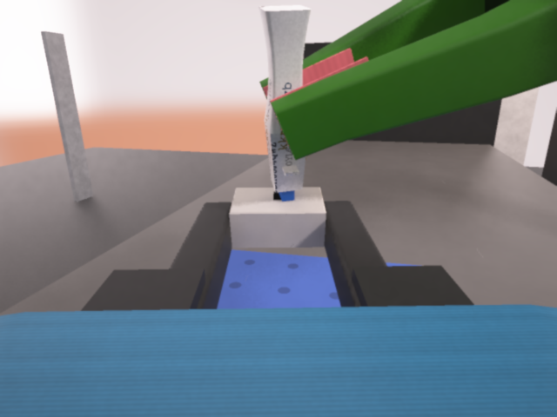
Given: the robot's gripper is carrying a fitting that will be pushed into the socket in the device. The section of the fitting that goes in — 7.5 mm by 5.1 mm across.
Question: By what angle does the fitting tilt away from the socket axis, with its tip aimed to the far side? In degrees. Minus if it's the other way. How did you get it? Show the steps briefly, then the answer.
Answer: If it were straight, the fitting would be seen about 63° from end-on
It's seen about 58° from end-on
Its rear end leans 63 - 58 = 5° to the near side, so its tip points to the far side
=> +5

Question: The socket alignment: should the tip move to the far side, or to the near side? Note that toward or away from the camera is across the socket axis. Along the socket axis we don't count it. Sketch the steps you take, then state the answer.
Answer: Tip at [286, 196], socket at [280, 195]
Gap along the axis ≈ 0.5 mm
Pushed straight in, it lands at [286, 197]
Its miss has a component of 1.9 px to the near side
Scale that way ≈ 1.12 px/mm
Offset = 1.9 / 1.12 = 1.7 mm
=> Far side
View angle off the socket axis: 63°
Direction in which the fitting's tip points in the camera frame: [0.02, 0.84, 0.55]
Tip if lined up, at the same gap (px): [280, 194]
